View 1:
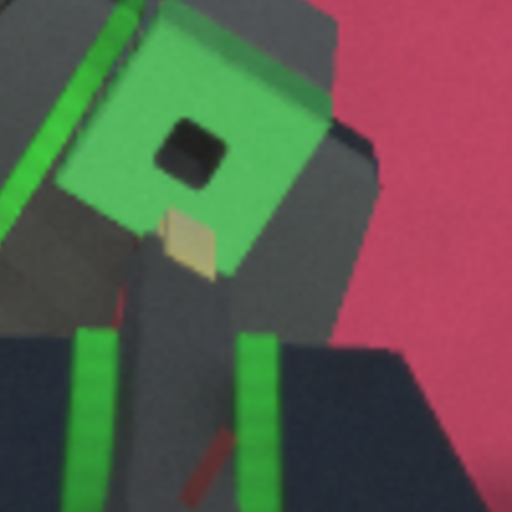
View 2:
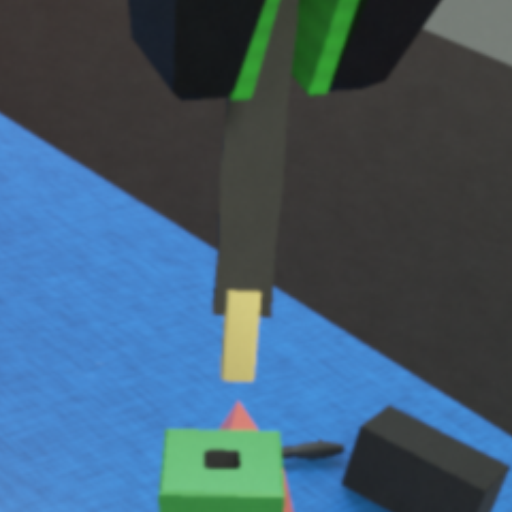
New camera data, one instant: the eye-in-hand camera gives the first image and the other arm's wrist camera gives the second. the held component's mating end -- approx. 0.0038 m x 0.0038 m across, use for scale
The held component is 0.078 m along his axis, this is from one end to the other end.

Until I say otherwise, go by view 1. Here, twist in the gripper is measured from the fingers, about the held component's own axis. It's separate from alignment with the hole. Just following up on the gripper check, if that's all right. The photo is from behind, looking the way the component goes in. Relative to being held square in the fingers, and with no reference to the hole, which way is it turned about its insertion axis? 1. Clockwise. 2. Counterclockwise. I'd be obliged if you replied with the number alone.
1
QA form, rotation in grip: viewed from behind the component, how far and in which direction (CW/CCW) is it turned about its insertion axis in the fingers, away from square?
28° CW
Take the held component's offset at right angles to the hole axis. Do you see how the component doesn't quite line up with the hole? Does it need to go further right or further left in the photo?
It needs to go further left.
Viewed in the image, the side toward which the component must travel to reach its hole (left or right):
Left
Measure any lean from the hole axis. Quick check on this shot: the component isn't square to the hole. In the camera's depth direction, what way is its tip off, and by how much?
Away from the camera, 2°
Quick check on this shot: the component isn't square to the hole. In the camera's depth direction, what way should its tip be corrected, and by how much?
Toward the camera, 2°
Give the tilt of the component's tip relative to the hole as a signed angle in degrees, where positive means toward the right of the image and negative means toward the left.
-3°
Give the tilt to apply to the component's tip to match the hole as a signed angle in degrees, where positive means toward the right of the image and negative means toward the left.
+3°
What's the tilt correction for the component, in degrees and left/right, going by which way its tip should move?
3° right
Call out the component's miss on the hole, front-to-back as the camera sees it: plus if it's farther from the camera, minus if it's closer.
+2.7 mm
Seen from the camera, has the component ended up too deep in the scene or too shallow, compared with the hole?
Too deep
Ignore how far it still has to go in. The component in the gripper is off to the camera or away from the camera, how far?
Away from the camera, 2.7 mm.
